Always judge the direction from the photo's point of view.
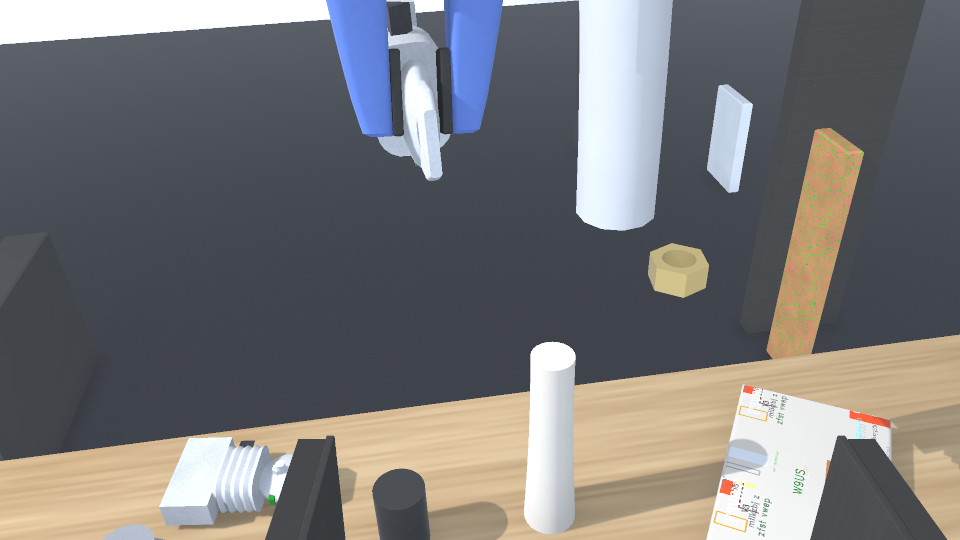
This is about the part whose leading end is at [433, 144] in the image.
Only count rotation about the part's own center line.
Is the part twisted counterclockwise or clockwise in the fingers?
counterclockwise
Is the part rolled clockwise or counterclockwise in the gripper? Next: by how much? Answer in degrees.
counterclockwise, 7 degrees
